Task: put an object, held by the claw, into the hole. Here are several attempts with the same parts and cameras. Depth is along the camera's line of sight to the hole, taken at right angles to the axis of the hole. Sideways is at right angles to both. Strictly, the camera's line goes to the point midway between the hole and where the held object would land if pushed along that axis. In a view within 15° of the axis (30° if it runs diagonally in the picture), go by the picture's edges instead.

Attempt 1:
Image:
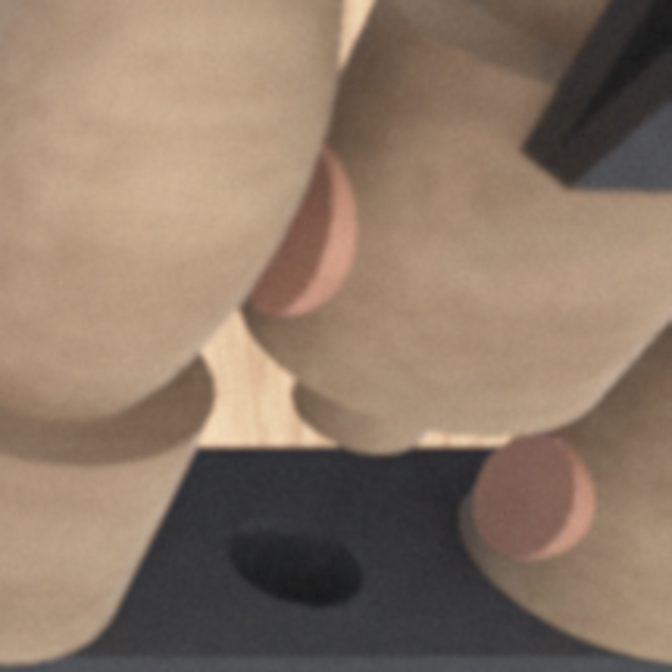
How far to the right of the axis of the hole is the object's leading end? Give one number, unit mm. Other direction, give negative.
-2
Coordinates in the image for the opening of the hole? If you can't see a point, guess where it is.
[293, 560]

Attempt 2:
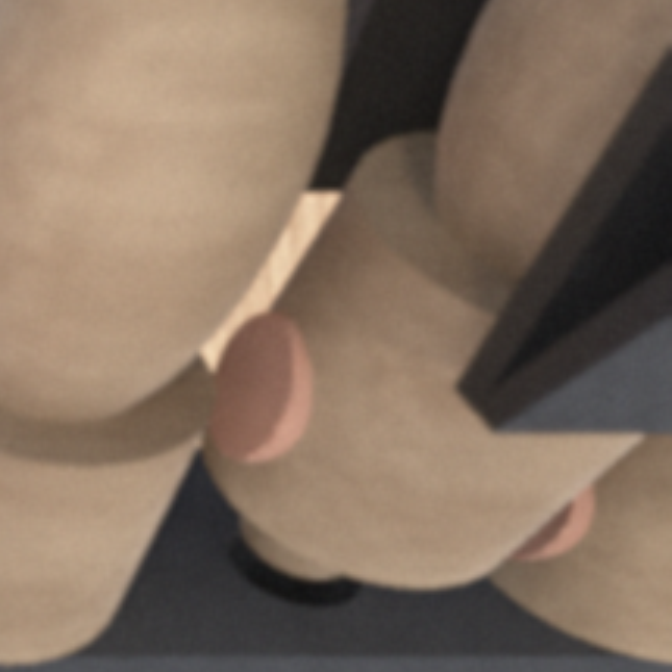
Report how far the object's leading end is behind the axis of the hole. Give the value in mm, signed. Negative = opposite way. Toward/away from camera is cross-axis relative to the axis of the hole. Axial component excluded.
-2
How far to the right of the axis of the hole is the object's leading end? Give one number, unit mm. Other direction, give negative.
-1
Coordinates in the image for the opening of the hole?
[293, 560]

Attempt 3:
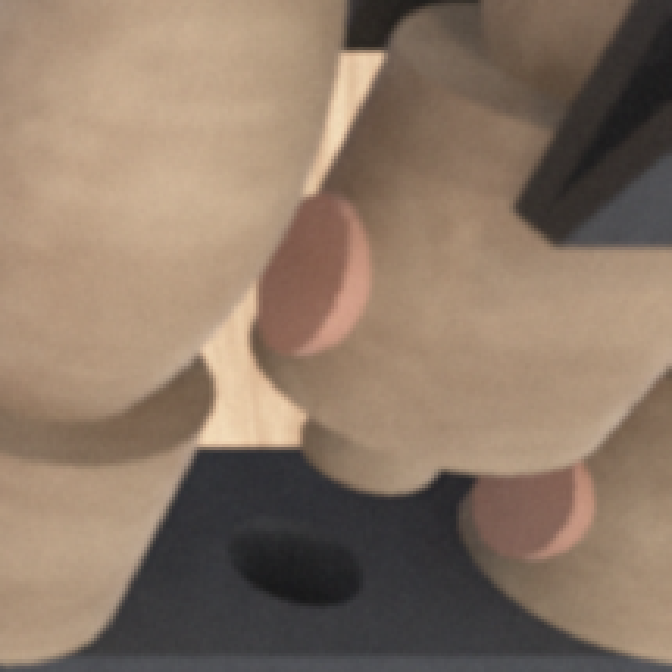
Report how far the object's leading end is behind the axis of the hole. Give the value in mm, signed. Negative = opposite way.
0
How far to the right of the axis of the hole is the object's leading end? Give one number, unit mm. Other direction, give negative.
0
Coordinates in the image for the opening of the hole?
[293, 560]

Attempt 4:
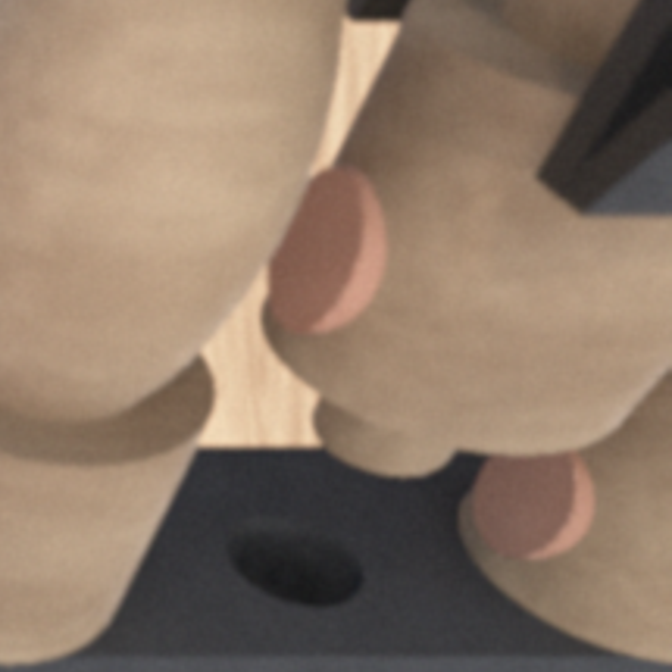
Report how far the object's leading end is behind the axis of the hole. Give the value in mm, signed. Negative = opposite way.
0
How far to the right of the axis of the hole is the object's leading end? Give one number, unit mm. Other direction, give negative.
0
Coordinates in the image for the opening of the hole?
[293, 560]

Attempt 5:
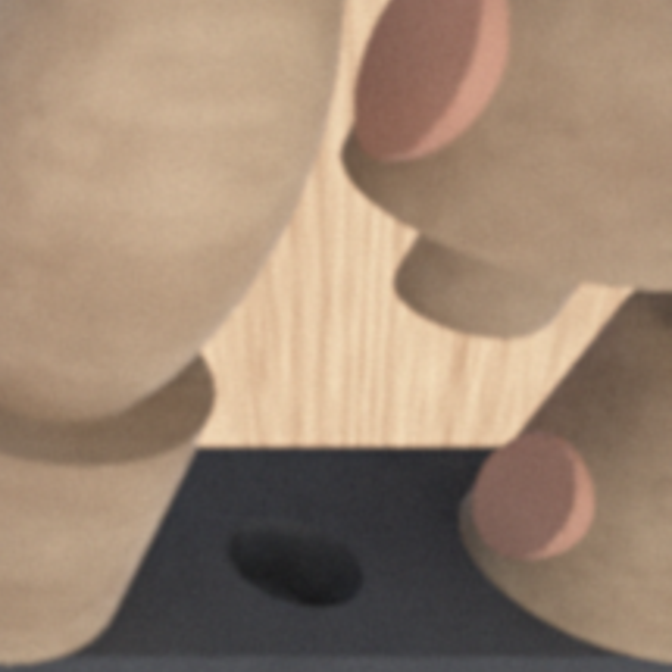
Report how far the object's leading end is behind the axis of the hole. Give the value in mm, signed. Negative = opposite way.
0
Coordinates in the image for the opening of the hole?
[293, 560]

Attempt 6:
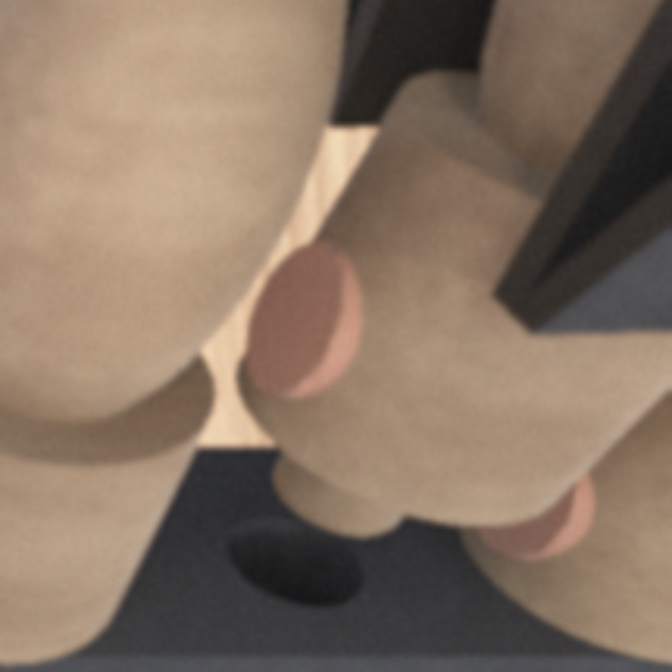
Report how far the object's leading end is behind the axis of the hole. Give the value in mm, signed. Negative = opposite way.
0
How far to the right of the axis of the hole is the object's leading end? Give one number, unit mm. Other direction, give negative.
0
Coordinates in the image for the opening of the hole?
[293, 560]

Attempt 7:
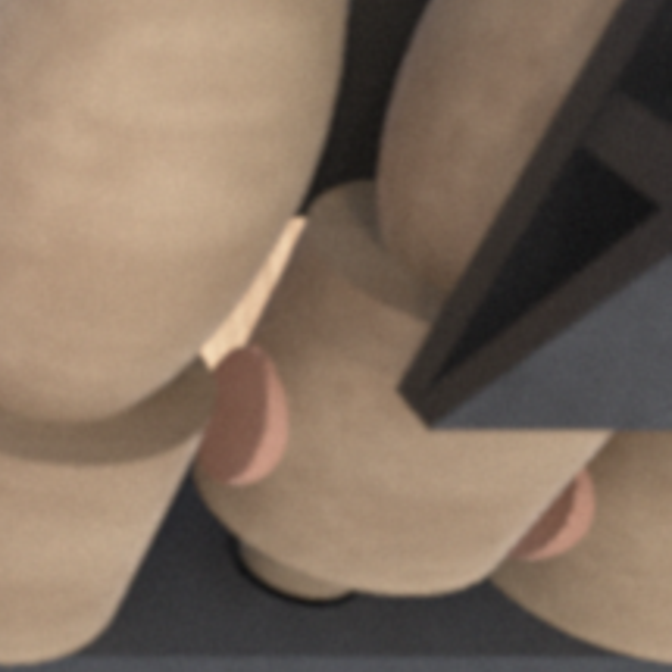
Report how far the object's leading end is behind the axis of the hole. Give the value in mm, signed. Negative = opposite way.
0
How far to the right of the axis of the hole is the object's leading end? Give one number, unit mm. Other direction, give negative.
0
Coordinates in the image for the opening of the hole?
[293, 560]

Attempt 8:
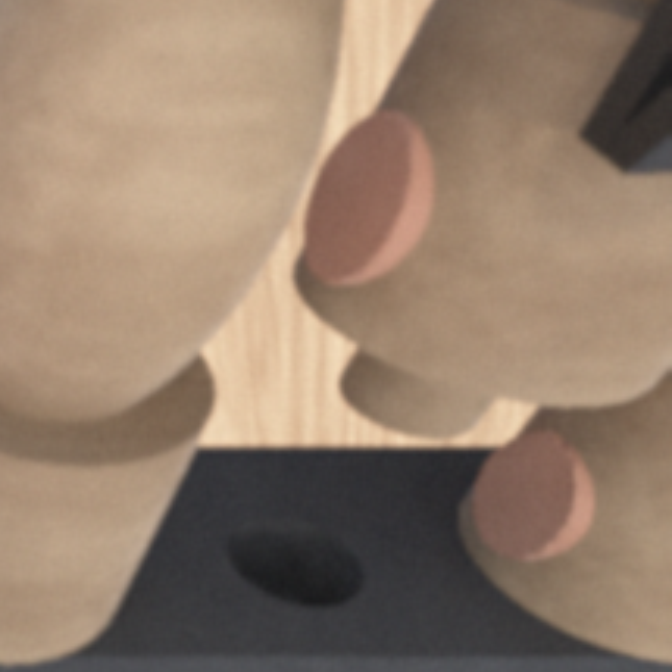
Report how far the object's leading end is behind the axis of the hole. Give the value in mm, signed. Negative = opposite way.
2
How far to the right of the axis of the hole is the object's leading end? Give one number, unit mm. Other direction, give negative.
0
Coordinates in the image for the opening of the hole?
[293, 560]
